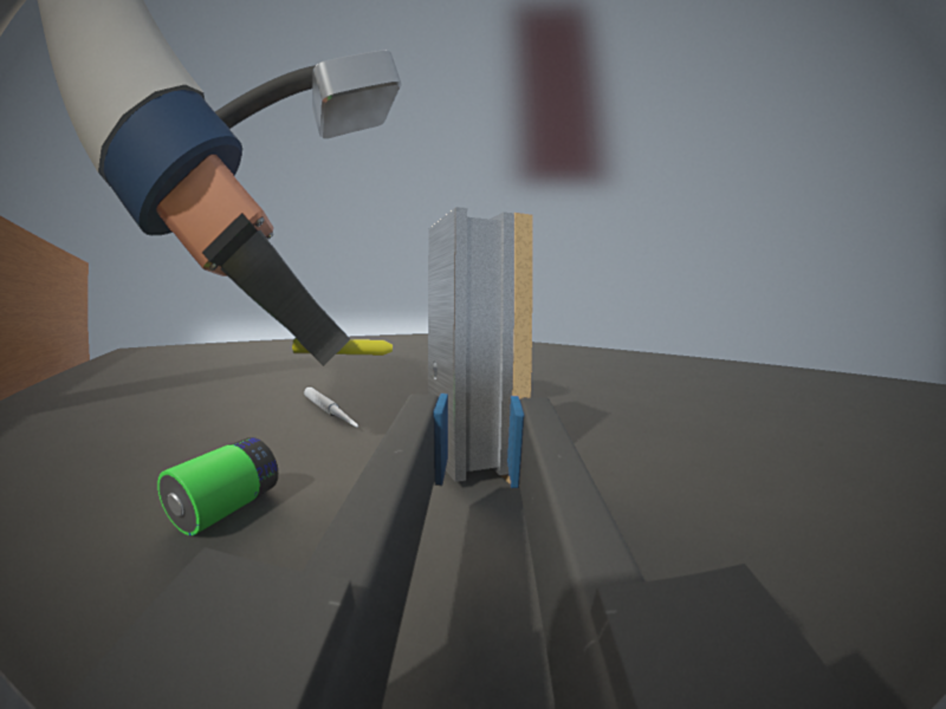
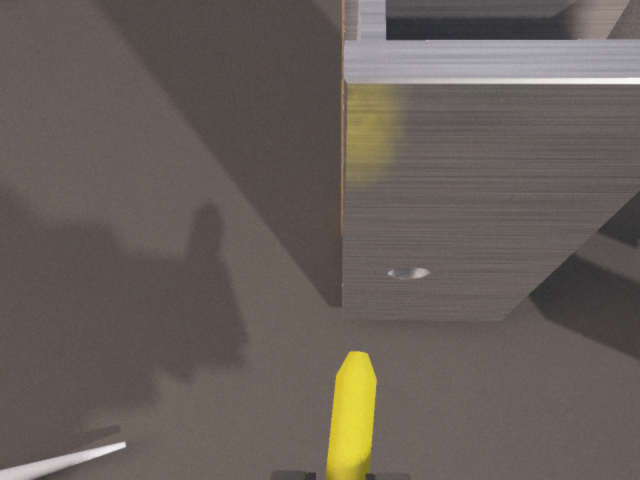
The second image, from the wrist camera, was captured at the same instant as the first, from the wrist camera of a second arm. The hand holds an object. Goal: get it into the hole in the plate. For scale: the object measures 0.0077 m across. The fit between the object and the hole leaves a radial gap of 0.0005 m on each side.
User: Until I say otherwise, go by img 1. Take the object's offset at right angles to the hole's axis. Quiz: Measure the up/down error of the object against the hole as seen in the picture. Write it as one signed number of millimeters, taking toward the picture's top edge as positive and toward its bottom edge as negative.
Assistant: +11.7 mm
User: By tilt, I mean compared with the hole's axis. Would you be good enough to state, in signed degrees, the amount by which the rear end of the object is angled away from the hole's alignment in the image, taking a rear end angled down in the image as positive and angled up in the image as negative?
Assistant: -3°
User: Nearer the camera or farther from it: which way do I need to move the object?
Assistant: Nearer the camera.
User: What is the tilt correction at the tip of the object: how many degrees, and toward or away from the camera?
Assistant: 5° away from the camera
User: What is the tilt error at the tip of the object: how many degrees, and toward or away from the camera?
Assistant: 5° toward the camera
